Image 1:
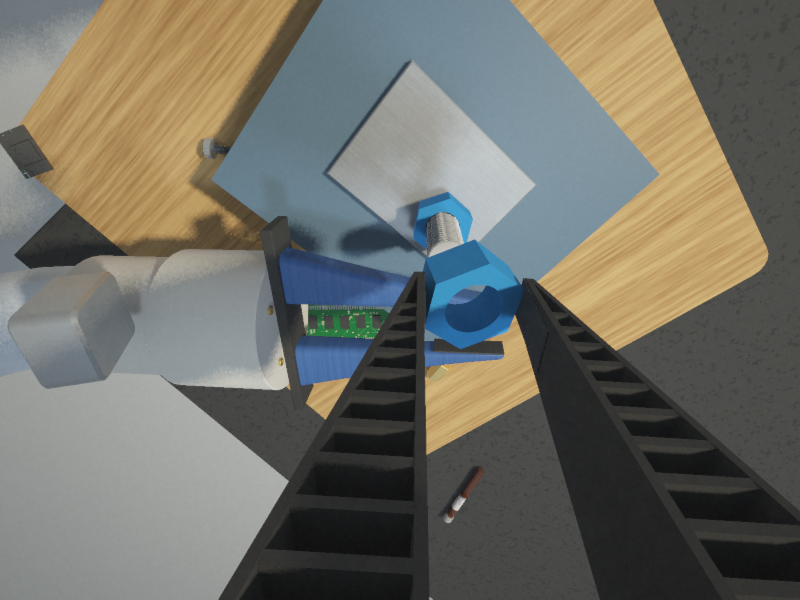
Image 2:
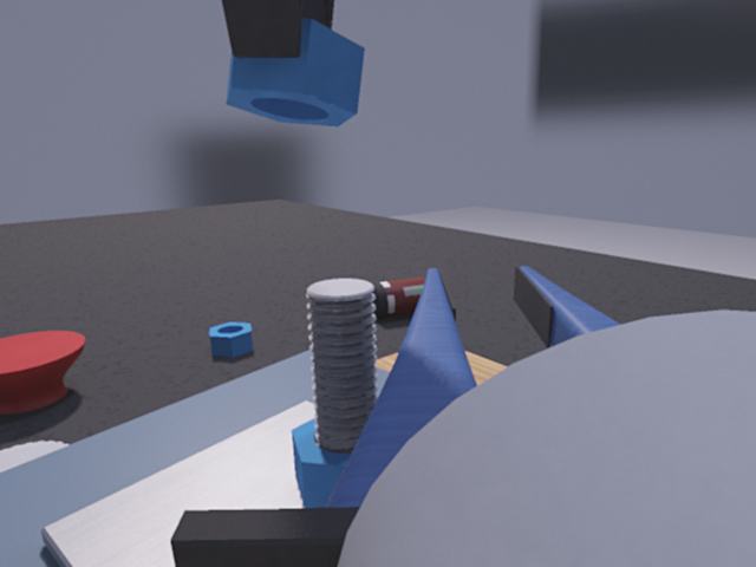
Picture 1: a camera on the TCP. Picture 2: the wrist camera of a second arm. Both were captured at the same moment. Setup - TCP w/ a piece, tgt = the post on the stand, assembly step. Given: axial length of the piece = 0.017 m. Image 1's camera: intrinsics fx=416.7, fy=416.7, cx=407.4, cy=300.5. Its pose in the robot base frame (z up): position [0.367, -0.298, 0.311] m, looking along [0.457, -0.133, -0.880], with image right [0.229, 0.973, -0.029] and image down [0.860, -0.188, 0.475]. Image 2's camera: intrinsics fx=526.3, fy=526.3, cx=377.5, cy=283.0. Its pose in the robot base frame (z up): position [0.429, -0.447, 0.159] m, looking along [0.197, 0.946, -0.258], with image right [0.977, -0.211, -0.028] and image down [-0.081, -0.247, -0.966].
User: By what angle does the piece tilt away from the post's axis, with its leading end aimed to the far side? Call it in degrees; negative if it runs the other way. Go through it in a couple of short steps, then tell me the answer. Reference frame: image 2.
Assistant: If it were straight, the piece would be seen about 94° from end-on
It's seen about 103° from end-on
Its tail end leans 103 - 94 = 9° to the far side, so its leading end points to the near side
Answer: -9
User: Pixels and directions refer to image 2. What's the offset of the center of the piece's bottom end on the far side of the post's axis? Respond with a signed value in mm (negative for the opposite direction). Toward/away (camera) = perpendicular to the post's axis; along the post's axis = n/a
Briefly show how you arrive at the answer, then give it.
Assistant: Image 2: leading end at (290, 109), post at (340, 286)
Image 1: leading end at (461, 282), post at (447, 260)
Let g be the gap along the axis, d the offset away from image 2's camera, and s the offset to the right in image 2
s ≈ -11.0 mm
In image 2 it looks 47.8 mm out along the axis: 0.97 g + 0.26 d + 0.01 s = 47.8
In image 1 it looks 4.1 mm across the axis (right is positive): 1.0 d - 0.03 s = 4.1
Solving: g = 48.4 mm, d = 3.8 mm
Answer: 3.8
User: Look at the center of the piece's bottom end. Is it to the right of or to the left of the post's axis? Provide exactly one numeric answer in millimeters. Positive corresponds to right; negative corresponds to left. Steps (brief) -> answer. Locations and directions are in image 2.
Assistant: Leading end at (290, 109), post at (340, 286)
Gap along the axis ≈ 48.6 mm
Pushed straight on, it lands at (302, 285)
Its miss has a component of 38.3 px left
Scale that way ≈ 3.49 px/mm
Offset = 38.3 / 3.49 = 11.0 mm
Answer: -11.0
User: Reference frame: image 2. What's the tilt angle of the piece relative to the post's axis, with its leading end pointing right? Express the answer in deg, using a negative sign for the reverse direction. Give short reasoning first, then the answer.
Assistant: Leading end at (290, 109)
10 mm back along its center line: (294, 71)
If it were straight, that would be at (287, 69)
The difference has a component of 6.4 px right
At about 3.83 px/mm, that's 6.4 / 3.83 = 1.7 mm
Its tail end leans asin(1.7 / 10) = 10° that way, so its leading end points left
Answer: -10
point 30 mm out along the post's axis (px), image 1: (450, 287)
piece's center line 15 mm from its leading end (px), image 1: (472, 306)
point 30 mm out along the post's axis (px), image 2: (335, 180)
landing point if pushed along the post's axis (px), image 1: (452, 238)
